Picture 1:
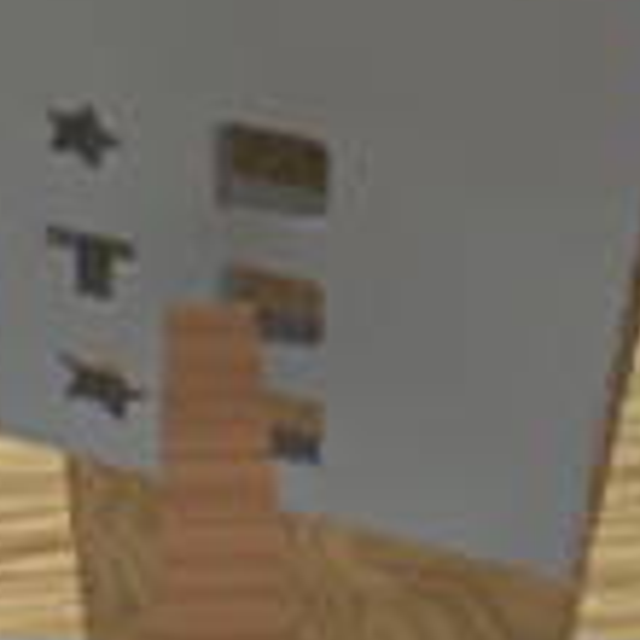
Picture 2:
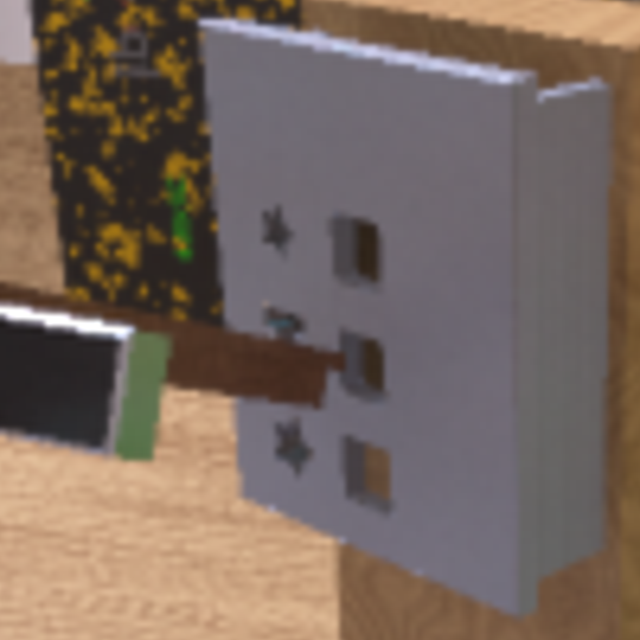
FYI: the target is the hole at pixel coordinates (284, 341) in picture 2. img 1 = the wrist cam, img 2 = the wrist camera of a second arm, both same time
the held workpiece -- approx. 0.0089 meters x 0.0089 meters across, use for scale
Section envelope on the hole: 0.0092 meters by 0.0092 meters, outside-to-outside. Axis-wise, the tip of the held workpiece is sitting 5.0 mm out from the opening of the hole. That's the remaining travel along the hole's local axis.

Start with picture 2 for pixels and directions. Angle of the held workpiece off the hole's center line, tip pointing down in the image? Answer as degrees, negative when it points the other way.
+13

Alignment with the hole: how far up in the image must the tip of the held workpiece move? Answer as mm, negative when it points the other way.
+6.9

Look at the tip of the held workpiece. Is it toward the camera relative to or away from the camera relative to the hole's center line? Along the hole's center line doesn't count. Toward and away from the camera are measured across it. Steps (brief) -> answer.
Picture 2: tip at [317, 378], hole at [284, 341]
Picture 1: tip at [208, 346], hole at [93, 269]
Let g be the gap along the axis, d the offset away from picture 2's camera, and s the offset downward in picture 2
s ≈ 6.9 mm
In picture 2 it looks -3.0 mm out along the axis: 0.81 g + 0.59 d - 0.01 s = -3.0
In picture 1 it looks 13.2 mm across the axis (right is positive): -0.7 d + 0.72 s = 13.2
Solving: g = 4.9 mm, d = -11.8 mm
Final answer: Toward

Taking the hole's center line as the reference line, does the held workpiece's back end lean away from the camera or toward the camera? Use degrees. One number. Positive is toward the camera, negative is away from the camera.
+27
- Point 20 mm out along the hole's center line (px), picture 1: [15, 419]
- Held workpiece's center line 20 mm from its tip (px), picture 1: [214, 446]
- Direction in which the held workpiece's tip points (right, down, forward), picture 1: [0.00, -0.37, 0.93]
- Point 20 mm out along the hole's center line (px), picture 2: [180, 372]
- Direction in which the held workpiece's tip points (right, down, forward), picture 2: [0.34, -0.05, 0.94]
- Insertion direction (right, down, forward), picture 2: [0.67, -0.34, 0.66]
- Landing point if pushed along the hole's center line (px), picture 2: [342, 370]
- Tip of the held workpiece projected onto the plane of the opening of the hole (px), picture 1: [224, 309]
